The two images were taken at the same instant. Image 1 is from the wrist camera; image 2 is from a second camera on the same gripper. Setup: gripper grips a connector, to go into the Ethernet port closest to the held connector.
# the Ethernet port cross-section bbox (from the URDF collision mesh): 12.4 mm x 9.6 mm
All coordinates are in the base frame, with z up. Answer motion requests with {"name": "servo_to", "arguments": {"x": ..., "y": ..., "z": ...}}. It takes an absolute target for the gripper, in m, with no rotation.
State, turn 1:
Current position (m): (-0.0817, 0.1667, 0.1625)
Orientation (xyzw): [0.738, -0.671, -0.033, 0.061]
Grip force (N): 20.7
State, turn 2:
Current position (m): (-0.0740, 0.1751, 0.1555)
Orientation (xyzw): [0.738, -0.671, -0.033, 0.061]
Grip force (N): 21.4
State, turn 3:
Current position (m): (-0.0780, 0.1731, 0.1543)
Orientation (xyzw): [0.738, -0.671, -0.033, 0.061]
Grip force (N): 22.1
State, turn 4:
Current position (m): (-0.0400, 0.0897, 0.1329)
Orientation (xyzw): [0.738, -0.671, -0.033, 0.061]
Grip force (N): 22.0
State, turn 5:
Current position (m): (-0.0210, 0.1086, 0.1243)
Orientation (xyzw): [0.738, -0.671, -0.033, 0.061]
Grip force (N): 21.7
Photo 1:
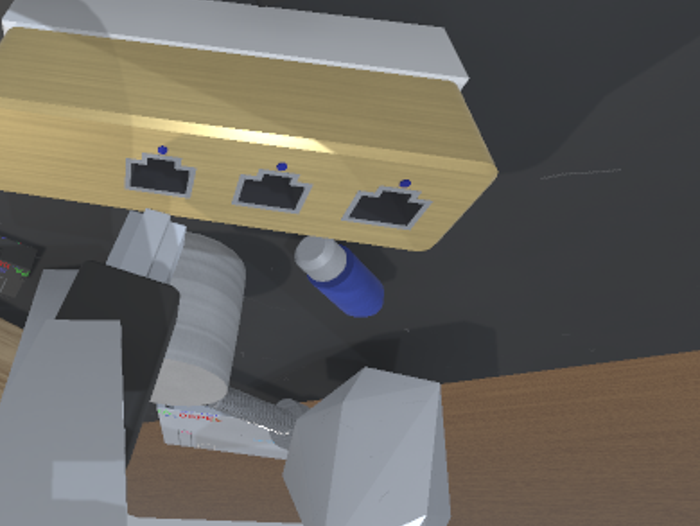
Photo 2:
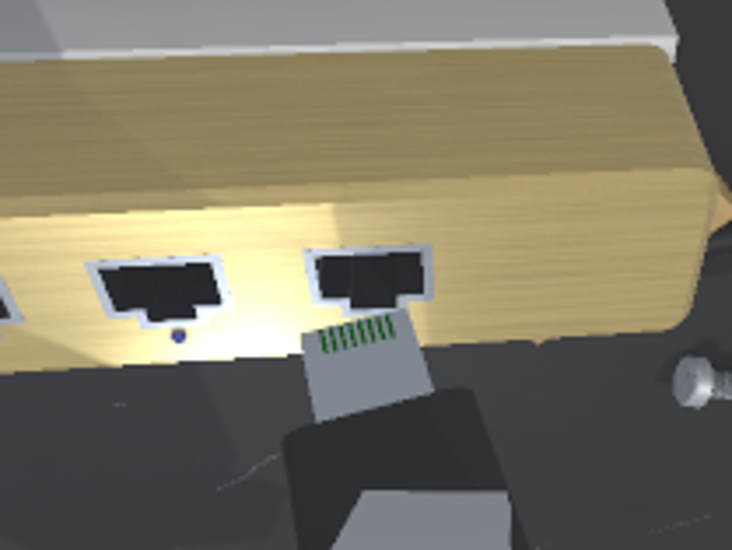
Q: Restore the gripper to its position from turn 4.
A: {"name": "servo_to", "arguments": {"x": -0.0400, "y": 0.0897, "z": 0.1329}}
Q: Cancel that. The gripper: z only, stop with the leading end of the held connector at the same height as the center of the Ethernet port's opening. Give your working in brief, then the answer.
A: Now at (-0.0210, 0.1086, 0.1243)
Move by (0.0000, 0.0000, -0.0114)
x: -0.0210 + 0.0000 = -0.0210
y: 0.1086 + 0.0000 = 0.1086
z: 0.1243 - 0.0114 = 0.1129
Answer: {"name": "servo_to", "arguments": {"x": -0.0210, "y": 0.1086, "z": 0.1129}}
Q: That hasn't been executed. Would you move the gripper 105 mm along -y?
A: {"name": "servo_to", "arguments": {"x": -0.0210, "y": 0.0036, "z": 0.1243}}
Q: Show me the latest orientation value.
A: [0.738, -0.671, -0.033, 0.061]
